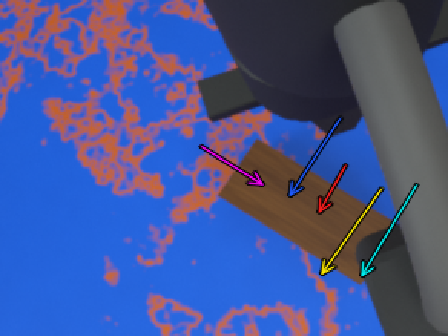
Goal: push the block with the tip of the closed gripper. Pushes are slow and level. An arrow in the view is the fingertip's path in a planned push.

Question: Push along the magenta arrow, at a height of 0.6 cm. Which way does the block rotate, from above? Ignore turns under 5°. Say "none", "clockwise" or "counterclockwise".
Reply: none
